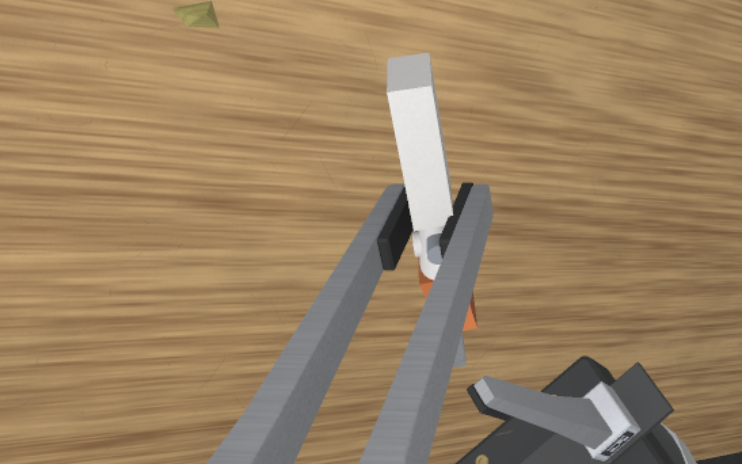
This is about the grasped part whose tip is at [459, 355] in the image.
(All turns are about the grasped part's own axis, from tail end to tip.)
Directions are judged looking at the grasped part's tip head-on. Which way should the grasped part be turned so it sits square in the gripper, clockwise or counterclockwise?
Counterclockwise
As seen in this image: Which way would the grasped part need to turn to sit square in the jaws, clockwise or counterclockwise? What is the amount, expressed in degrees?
18 deg clockwise
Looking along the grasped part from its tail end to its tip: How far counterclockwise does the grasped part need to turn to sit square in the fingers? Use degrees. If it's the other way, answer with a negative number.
-18
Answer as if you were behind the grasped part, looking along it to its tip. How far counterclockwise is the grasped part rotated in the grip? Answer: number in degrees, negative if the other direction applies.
+18
